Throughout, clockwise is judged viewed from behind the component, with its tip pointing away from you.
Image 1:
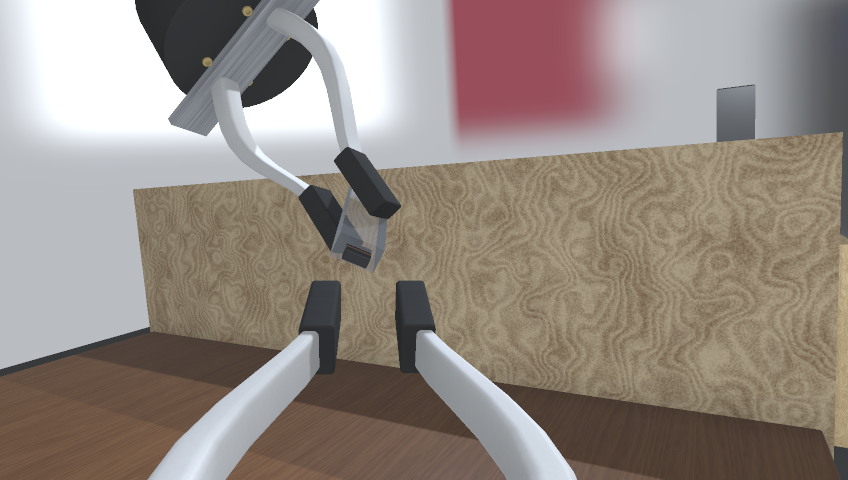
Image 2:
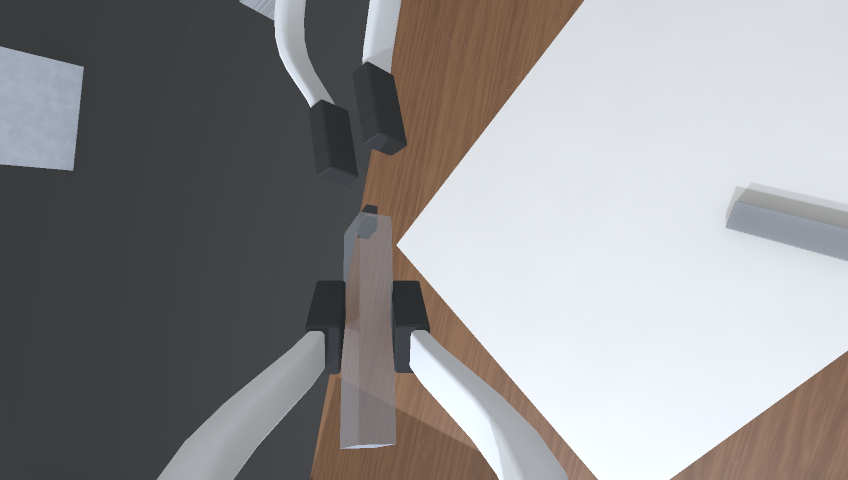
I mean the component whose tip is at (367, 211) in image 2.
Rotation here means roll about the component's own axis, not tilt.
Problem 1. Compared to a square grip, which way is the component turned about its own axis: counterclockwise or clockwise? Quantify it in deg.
Clockwise, 19 degrees
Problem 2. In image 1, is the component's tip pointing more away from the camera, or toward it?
Toward
